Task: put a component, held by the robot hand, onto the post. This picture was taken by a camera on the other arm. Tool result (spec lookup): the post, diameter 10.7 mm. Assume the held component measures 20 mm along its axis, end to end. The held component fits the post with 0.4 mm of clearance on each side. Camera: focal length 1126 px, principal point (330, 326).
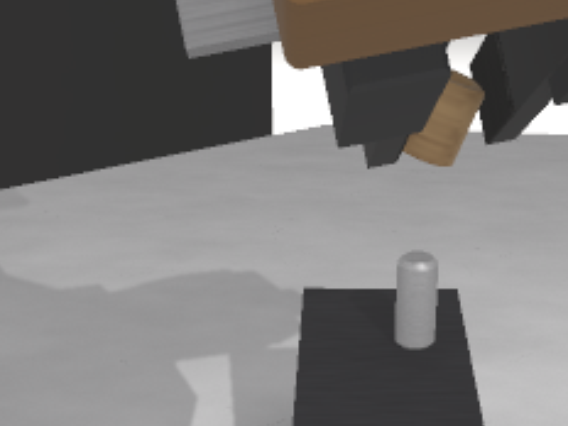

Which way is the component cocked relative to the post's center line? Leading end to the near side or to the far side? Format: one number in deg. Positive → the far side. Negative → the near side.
-5

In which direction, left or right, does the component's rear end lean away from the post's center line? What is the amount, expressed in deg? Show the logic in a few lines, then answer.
Leading end at (419, 150)
20 mm back along its center line: (452, 76)
If it were straight, that would be at (422, 71)
The difference has a component of 30.1 px right
At about 4.13 px/mm, that's 30.1 / 4.13 = 7.3 mm
Its rear end leans asin(7.3 / 20) = 21° that way, so its leading end points left
Final answer: right, 21 degrees

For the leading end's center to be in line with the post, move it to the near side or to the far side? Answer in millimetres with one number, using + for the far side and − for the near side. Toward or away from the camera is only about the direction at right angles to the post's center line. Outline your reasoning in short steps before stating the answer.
Leading end at (419, 150), post at (418, 257)
Gap along the axis ≈ 27.6 mm
Pushed straight on, it lands at (415, 251)
Its miss has a component of 5.8 px to the far side
Scale that way ≈ 1.57 px/mm
Offset = 5.8 / 1.57 = 3.7 mm
Final answer: -3.7

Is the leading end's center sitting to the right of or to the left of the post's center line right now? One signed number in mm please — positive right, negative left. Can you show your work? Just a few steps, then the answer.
Leading end at (419, 150), post at (418, 257)
Gap along the axis ≈ 27.6 mm
Pushed straight on, it lands at (415, 251)
Its miss has a component of 3.3 px left
Scale that way ≈ 3.85 px/mm
Offset = 3.3 / 3.85 = 0.9 mm
Final answer: -0.9
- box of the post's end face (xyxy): [403, 251, 433, 263]
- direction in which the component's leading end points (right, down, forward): [-0.37, 0.84, 0.39]
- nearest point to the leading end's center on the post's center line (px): (422, 155)
